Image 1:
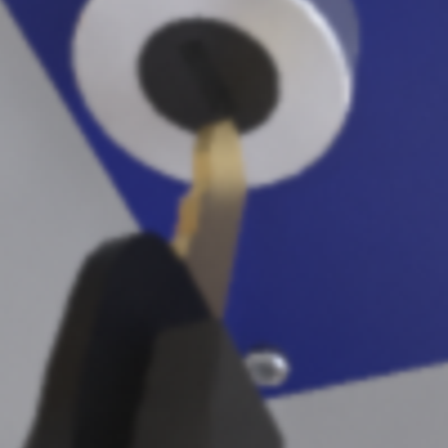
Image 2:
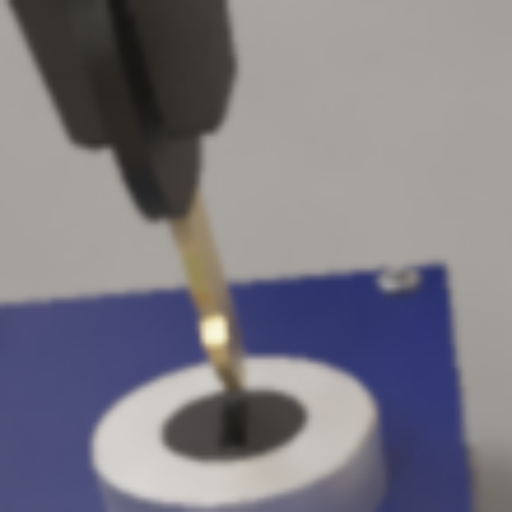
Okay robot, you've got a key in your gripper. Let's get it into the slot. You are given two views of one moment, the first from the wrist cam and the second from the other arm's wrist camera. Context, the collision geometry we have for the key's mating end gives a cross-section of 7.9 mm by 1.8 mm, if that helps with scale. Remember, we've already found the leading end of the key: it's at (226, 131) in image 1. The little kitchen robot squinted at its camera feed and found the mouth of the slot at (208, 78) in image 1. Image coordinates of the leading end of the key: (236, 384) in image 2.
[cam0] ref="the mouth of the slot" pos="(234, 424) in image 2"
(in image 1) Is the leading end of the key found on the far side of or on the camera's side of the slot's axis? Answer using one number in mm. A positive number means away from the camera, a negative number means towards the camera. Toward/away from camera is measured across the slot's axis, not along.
3.9
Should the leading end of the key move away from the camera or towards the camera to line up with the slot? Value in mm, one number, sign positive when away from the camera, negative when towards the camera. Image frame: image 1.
-3.9
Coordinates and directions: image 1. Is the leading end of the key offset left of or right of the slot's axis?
right
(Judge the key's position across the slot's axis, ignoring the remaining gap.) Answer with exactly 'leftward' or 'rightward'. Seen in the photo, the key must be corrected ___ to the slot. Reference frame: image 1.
leftward
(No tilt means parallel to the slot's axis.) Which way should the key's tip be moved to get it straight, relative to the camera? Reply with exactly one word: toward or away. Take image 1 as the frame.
toward
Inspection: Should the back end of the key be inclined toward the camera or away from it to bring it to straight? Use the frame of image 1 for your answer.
The back end should be inclined 3° away from the camera.
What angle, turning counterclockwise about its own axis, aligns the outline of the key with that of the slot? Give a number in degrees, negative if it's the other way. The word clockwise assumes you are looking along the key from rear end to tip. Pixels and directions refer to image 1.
3
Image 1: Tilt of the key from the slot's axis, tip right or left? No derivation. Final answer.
left
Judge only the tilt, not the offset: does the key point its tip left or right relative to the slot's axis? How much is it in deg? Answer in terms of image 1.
left, 3°
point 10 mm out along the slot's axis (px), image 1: (181, 159)
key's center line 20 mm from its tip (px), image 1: (187, 315)
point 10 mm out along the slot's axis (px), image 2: (214, 326)
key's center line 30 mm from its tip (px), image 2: (144, 71)
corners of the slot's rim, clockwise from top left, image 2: (223, 403), (249, 400), (246, 446), (218, 449)
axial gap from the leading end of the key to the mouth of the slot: 1.5 mm
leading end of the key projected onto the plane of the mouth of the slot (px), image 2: (239, 398)
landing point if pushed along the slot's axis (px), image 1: (229, 120)
